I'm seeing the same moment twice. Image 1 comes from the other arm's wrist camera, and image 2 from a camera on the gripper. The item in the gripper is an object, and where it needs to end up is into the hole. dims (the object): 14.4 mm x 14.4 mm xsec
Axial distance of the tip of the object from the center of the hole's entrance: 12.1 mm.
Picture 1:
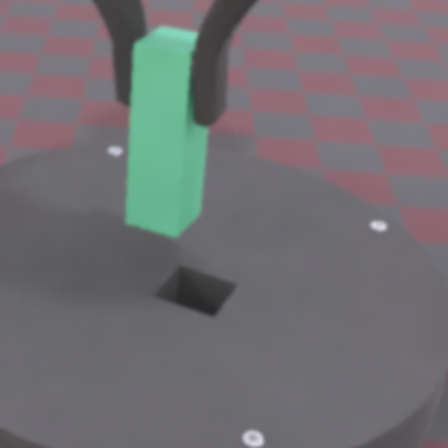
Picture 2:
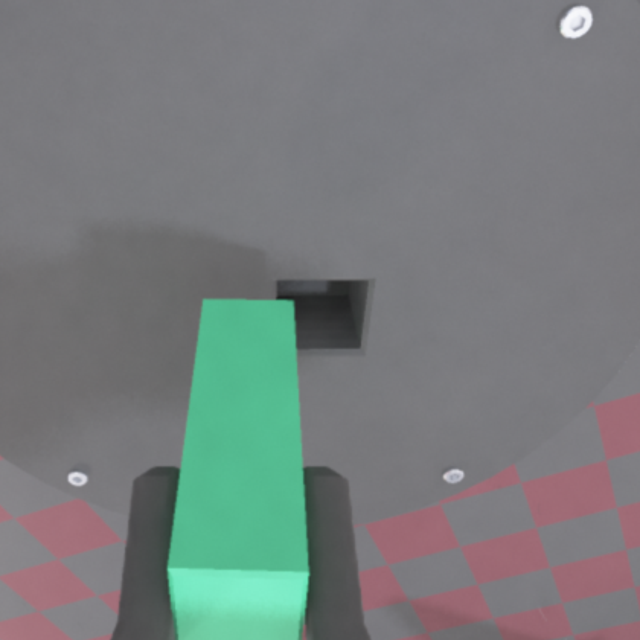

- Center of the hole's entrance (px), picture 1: (196, 287)
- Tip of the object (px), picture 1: (163, 220)
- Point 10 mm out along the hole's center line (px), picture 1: (200, 254)
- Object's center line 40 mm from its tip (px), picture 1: (173, 72)
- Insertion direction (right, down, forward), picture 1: [-0.04, 0.84, 0.54]
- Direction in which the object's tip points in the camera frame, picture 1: [-0.02, 0.86, 0.50]
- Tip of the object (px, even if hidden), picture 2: (248, 333)
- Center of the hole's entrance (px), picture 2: (320, 318)
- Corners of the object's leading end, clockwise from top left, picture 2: (206, 299), (289, 301), (286, 364), (208, 362)
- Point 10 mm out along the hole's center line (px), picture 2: (326, 355)
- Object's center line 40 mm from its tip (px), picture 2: (240, 546)
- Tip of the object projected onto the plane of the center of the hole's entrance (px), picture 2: (247, 289)
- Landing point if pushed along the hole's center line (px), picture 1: (159, 258)

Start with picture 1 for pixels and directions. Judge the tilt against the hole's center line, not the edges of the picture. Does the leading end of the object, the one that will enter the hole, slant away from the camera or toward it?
toward

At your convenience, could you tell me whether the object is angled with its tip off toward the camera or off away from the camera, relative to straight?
Toward

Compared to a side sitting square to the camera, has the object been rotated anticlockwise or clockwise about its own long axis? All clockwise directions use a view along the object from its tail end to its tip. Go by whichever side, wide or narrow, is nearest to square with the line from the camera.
Clockwise

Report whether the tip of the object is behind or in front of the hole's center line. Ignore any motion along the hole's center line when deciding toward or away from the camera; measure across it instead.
Behind

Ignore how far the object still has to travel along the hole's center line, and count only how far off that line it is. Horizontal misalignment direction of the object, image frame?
left

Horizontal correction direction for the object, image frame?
right

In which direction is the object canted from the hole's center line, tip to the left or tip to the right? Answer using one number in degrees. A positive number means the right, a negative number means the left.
1

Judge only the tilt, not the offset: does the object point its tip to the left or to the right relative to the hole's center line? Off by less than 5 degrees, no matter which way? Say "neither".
neither
